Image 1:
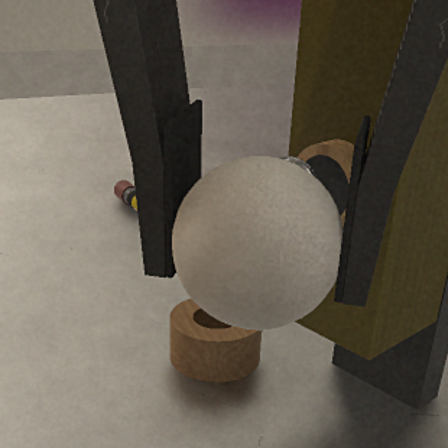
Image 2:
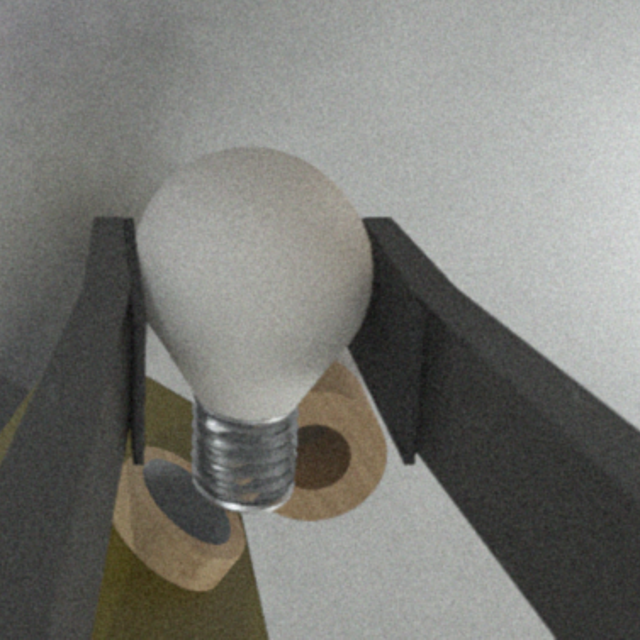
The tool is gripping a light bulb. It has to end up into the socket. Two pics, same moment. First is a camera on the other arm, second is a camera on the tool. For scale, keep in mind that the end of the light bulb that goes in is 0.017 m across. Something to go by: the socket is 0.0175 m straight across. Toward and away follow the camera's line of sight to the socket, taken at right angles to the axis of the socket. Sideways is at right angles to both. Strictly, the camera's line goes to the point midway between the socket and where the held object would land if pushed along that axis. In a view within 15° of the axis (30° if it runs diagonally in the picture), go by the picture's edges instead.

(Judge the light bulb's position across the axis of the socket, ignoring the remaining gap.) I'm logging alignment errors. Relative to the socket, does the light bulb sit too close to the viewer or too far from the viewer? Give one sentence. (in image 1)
It sits too far from the viewer.

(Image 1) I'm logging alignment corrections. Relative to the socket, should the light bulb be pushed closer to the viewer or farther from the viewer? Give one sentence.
It should be pushed closer to the viewer.

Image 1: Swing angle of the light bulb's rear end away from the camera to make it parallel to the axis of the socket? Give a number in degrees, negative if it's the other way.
29

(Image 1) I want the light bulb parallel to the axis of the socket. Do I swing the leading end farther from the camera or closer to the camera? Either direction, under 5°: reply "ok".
closer

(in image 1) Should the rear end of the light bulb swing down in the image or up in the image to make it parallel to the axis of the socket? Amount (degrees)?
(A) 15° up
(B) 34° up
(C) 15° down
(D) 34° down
A

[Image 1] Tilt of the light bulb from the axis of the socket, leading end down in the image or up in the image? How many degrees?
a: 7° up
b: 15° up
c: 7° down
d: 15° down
b
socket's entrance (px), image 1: (322, 188)
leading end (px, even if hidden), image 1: (287, 186)
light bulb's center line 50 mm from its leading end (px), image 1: (246, 266)
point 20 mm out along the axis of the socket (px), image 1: (270, 204)
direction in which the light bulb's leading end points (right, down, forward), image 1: [0.23, -0.50, 0.83]
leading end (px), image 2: (242, 483)
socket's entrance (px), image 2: (187, 500)
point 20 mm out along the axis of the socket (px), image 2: (256, 410)
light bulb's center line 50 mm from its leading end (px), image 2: (253, 195)
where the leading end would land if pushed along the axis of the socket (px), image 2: (214, 519)
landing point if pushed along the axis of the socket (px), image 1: (308, 180)
